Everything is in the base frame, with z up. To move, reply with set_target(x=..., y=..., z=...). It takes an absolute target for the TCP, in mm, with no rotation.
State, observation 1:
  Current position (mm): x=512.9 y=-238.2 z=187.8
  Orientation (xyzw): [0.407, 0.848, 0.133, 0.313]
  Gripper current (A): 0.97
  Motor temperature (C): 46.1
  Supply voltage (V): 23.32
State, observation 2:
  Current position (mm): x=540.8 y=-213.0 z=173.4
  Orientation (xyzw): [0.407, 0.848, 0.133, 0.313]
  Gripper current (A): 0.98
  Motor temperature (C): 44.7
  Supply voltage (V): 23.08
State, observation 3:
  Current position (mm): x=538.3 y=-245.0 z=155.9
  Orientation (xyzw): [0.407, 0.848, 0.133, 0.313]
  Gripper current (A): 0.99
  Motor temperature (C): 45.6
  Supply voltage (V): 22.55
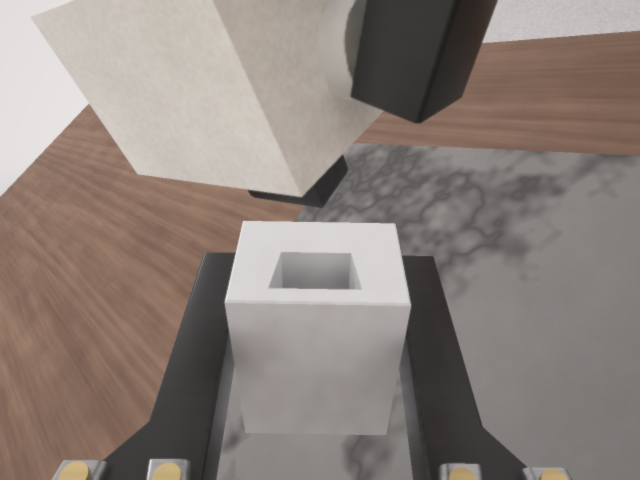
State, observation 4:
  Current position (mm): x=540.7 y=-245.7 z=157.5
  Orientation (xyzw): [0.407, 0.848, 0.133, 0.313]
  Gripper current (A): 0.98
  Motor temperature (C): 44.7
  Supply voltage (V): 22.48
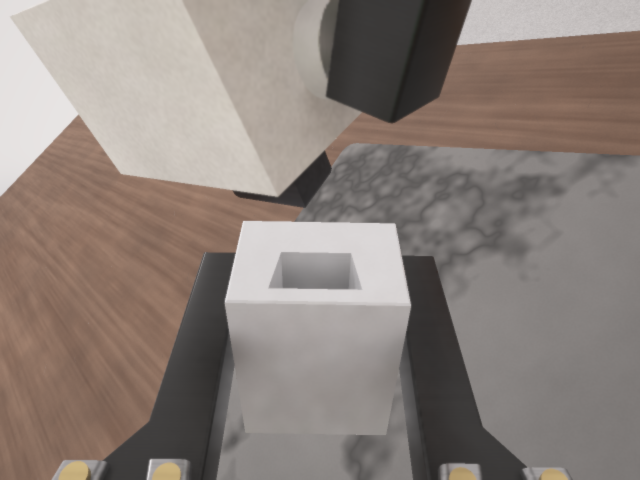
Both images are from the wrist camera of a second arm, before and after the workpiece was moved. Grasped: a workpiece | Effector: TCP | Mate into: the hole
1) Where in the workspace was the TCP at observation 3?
x=538.3 y=-245.0 z=155.9
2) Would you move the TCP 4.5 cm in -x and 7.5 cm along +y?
set_target(x=495.7, y=-170.7, z=157.5)
